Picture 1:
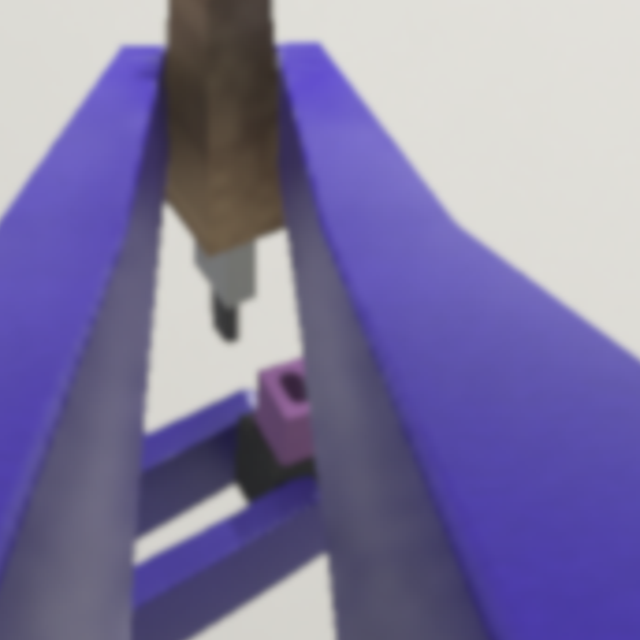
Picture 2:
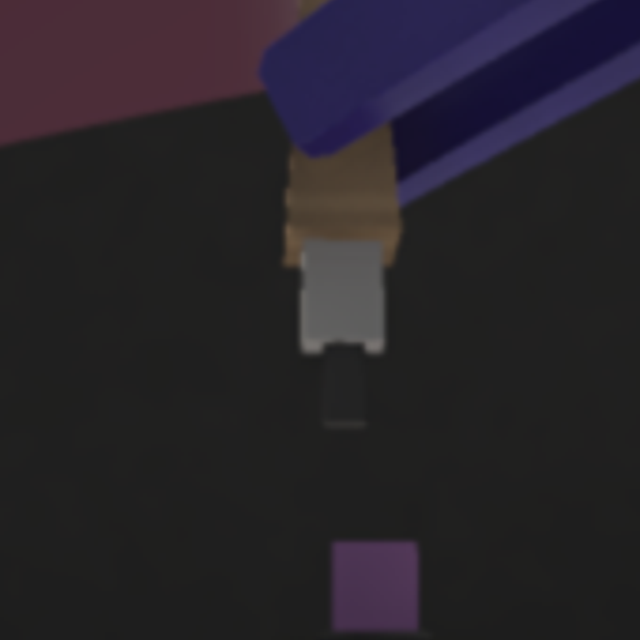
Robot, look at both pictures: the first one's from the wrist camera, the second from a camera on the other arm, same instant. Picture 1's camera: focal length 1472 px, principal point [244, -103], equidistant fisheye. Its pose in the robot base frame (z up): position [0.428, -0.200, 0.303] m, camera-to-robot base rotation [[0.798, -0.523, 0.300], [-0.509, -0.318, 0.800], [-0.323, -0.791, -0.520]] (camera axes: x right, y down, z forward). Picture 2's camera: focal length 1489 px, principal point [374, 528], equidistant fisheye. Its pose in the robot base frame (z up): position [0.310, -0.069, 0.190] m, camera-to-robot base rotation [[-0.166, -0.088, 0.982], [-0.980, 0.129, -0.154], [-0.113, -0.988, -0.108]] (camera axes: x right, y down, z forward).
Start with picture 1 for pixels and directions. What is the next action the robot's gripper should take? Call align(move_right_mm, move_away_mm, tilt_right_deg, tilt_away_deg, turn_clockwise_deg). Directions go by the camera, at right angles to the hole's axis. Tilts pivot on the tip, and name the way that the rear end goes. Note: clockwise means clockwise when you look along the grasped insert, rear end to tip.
align(8.2, 1.1, 3, 0, 5)
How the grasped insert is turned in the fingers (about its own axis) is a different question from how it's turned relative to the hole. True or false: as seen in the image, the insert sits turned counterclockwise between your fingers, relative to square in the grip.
True
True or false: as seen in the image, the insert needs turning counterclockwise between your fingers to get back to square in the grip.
False
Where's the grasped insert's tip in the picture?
[226, 330]
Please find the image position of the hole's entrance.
[295, 387]
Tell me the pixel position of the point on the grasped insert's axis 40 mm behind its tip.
[220, 37]
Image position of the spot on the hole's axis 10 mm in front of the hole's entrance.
[301, 329]
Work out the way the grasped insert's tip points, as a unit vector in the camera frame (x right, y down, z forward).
[0.00, 0.86, 0.51]
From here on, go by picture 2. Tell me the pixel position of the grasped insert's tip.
[345, 424]
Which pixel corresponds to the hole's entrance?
[374, 548]
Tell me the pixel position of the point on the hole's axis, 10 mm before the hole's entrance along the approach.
[374, 450]
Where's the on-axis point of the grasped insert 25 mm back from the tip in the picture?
[340, 184]
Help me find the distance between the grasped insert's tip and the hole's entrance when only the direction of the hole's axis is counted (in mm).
10 mm
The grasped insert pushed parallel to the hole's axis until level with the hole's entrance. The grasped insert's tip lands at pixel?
[344, 529]
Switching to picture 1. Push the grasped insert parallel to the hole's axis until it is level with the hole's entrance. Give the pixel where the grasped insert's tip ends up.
[223, 389]
